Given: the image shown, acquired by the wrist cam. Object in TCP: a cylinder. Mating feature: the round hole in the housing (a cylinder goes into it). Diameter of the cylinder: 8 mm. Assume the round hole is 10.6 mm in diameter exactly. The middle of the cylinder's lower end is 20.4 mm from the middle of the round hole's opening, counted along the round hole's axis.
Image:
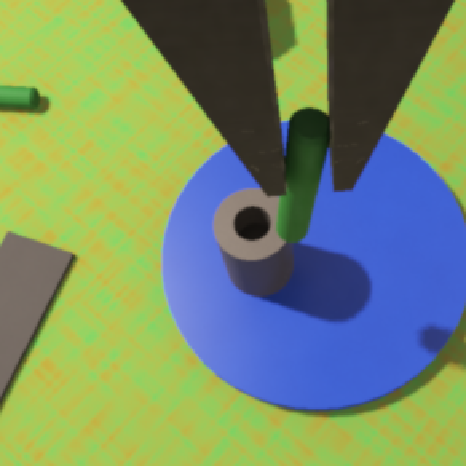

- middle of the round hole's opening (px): (252, 223)
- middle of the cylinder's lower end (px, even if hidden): (292, 229)
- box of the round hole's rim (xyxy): [233, 206, 271, 240]
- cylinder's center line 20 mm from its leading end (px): (298, 194)
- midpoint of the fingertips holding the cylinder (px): (307, 166)
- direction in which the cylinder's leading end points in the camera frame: [-0.07, 0.38, 0.92]
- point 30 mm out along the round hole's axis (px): (242, 173)
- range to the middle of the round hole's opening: 18.7 cm
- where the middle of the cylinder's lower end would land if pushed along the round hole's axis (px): (293, 257)
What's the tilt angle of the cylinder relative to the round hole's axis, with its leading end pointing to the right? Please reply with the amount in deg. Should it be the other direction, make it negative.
-5
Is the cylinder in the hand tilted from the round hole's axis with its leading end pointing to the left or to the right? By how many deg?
5° left
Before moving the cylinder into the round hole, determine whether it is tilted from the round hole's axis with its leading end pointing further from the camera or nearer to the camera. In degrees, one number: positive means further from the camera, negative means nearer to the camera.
1
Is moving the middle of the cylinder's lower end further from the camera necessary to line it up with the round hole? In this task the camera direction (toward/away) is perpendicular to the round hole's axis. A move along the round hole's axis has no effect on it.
yes
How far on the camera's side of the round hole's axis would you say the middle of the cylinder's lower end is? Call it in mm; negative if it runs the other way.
11.8
